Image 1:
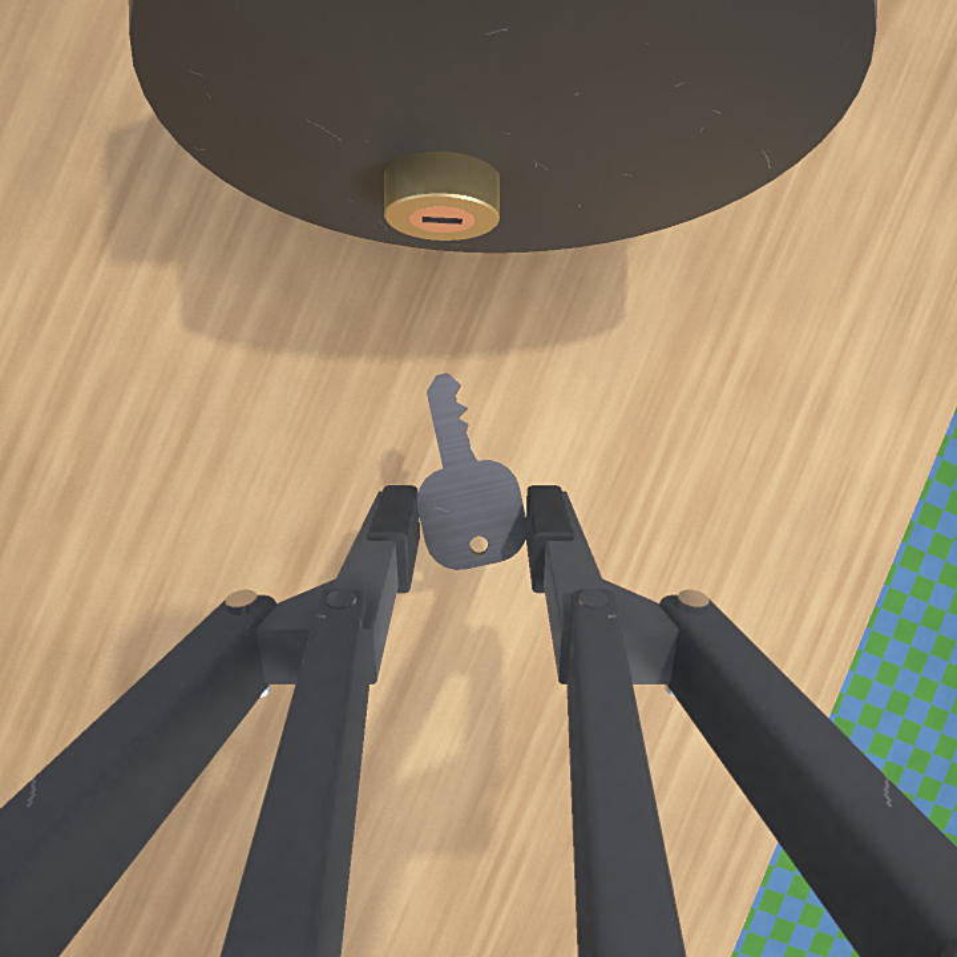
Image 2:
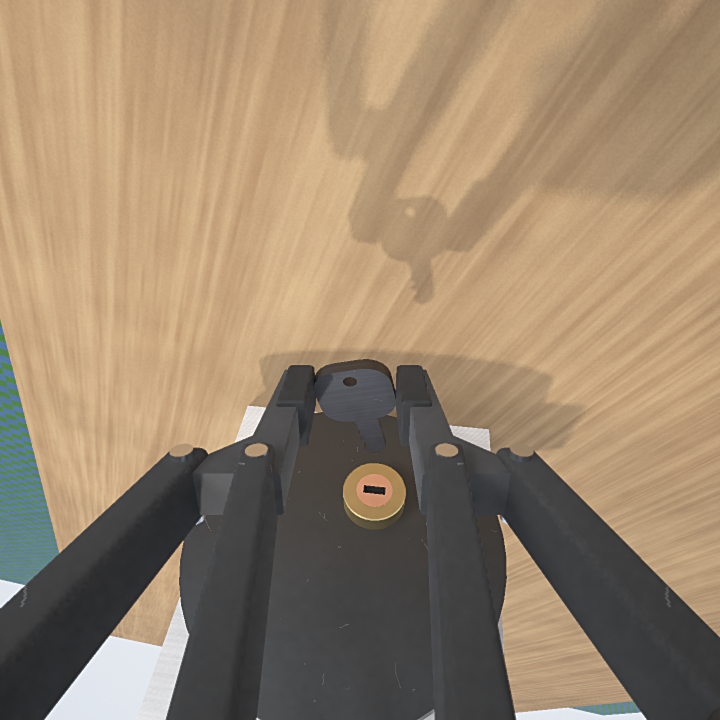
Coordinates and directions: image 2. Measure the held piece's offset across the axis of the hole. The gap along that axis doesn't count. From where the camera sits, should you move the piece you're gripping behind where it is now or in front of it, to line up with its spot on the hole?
Behind

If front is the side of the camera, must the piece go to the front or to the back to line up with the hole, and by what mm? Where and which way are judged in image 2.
To the back, 2.8 mm.

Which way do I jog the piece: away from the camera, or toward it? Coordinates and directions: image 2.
away

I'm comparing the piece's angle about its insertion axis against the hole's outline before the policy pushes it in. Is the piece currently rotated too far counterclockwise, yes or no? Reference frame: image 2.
Yes.

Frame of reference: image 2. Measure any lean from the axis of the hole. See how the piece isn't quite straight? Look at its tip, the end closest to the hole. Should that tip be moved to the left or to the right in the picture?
Left
